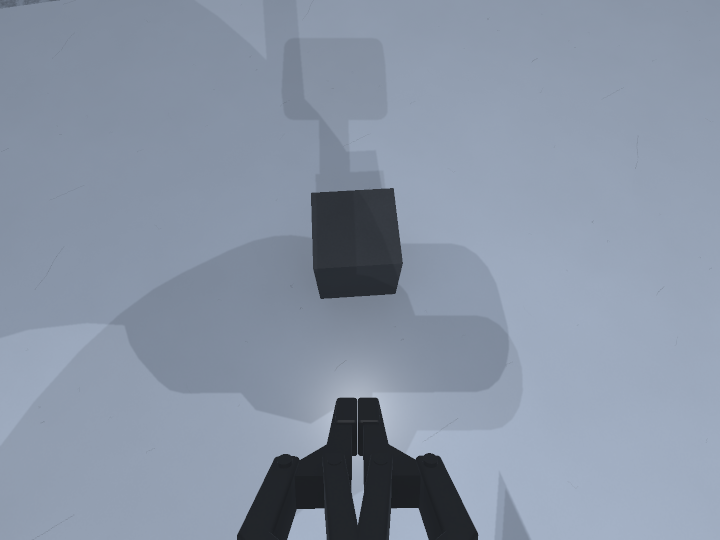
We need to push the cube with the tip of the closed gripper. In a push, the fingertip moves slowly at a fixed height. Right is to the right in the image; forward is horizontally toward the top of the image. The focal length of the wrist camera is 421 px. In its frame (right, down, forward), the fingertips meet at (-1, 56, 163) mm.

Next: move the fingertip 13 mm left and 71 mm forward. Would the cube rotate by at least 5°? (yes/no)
yes

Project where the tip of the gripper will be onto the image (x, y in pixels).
(329, 249)

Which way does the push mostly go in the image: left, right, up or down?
up

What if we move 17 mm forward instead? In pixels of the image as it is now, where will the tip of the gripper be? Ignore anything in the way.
(357, 369)

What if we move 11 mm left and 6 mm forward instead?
(330, 397)

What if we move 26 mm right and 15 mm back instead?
(427, 455)
